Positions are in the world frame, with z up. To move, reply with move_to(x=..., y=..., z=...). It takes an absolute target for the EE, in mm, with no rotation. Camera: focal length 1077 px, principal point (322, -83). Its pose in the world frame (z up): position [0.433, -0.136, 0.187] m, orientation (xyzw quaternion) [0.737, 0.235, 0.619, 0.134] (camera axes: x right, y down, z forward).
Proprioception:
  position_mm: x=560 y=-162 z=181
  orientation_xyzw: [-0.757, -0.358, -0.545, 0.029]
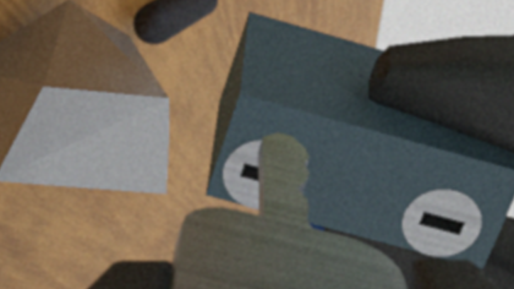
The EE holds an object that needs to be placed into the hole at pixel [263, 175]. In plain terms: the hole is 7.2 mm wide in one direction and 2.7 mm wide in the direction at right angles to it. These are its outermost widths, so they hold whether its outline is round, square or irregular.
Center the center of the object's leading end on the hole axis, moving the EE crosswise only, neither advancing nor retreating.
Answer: move_to(x=566, y=-173, z=183)
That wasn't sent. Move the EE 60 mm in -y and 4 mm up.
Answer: move_to(x=560, y=-222, z=185)
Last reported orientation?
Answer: [-0.757, -0.358, -0.545, 0.029]
